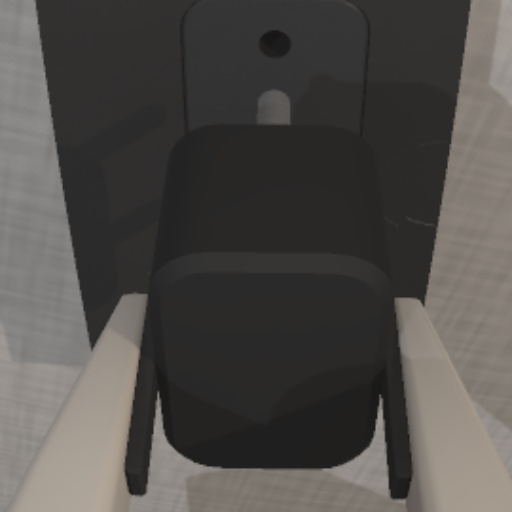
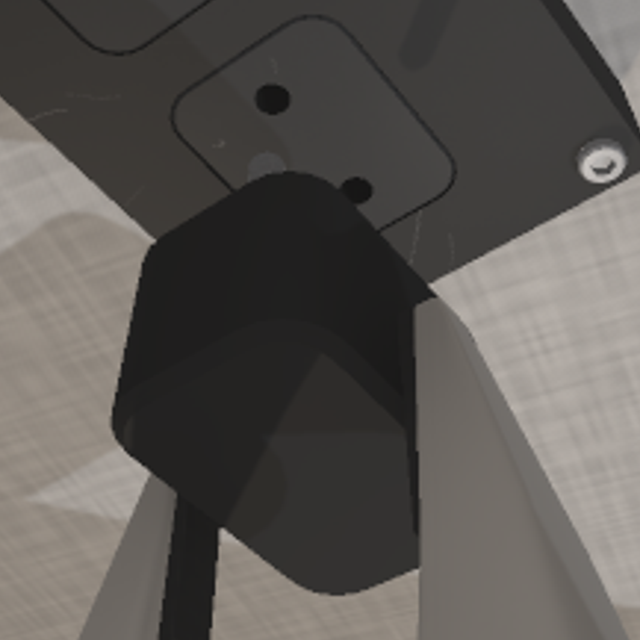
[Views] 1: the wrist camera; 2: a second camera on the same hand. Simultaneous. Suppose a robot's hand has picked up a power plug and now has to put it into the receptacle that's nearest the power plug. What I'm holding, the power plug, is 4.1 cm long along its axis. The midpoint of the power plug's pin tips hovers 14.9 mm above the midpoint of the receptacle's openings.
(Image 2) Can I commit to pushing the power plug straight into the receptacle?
Yes. It's lined up and straight, so push it straight in.
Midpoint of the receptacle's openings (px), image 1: (274, 96)
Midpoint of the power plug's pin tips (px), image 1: (273, 156)
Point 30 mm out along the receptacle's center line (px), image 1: (272, 227)
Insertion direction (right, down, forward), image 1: [0.01, -0.58, 0.81]
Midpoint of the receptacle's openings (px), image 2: (315, 146)
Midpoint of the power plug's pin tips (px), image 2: (314, 214)
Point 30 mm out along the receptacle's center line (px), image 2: (314, 296)
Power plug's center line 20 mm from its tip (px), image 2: (313, 326)
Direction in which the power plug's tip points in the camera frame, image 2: [0.01, -0.58, 0.81]
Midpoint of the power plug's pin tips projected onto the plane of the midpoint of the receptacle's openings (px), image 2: (315, 146)
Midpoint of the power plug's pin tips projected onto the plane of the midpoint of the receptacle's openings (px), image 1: (274, 97)
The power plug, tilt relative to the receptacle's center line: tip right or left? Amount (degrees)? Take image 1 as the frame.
0.0°
